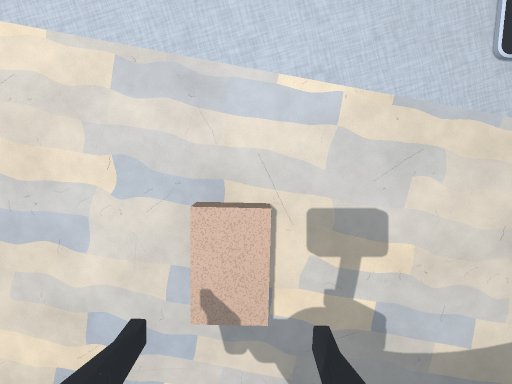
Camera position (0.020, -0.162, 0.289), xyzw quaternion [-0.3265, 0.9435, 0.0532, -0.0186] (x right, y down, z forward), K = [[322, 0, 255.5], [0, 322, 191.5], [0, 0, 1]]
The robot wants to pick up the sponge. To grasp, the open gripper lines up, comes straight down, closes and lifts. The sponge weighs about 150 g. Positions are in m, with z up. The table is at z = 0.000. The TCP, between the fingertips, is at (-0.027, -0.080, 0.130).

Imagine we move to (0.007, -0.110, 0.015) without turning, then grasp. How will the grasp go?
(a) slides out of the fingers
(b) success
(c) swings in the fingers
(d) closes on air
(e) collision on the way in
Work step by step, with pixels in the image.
Open fingertips: (179, 210) and (280, 214)
Their height above the table: 0.015 m
Way in: clear.
The fingers overlap it by 0.013 m from their tips.
Width at the pads: 0.065 m
Once gripped, the pads press on it head-on.
Weight: about 150 g
Center of mass: (231, 262), 0.044 m horizontally from the middle of where it's gripped
The pads can hold that.
Answer: b
